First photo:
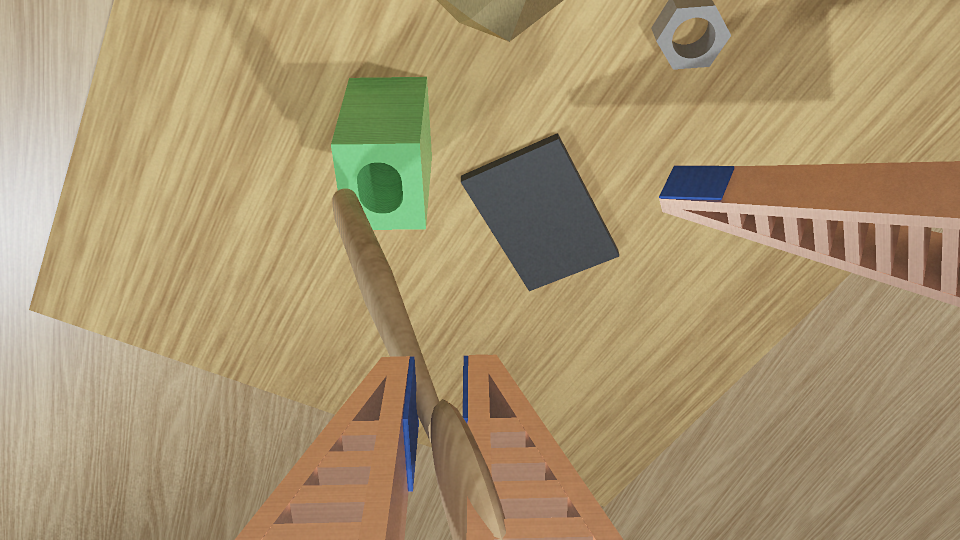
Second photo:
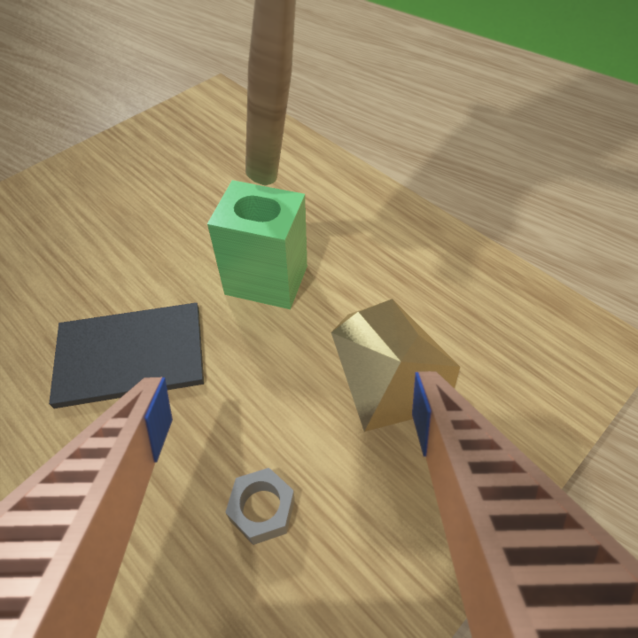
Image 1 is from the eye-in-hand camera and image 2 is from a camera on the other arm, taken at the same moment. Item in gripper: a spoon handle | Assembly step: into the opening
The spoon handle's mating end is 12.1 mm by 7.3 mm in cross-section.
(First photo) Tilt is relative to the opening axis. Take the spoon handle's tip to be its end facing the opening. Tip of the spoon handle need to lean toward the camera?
Yes
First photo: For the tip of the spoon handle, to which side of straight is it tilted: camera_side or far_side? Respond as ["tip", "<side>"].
["tip", "far_side"]
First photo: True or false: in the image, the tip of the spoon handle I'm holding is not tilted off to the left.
False
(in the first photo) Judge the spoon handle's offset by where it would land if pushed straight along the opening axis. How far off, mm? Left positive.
9.3 mm
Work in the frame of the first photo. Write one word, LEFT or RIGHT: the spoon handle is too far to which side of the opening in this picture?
LEFT
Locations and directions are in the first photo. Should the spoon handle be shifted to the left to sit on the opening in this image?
No
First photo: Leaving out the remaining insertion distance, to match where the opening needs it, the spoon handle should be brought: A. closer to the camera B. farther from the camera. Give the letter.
A
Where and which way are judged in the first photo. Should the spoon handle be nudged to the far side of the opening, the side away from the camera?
No
